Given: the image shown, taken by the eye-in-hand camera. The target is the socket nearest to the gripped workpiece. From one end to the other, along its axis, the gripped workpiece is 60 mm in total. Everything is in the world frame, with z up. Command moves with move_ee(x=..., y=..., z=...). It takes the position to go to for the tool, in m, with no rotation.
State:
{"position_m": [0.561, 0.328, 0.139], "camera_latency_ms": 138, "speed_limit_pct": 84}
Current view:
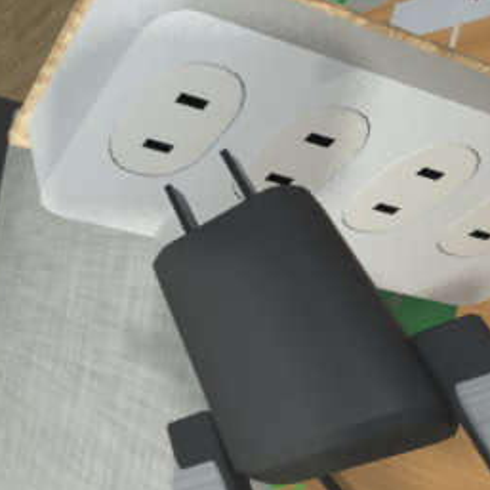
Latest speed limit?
84%
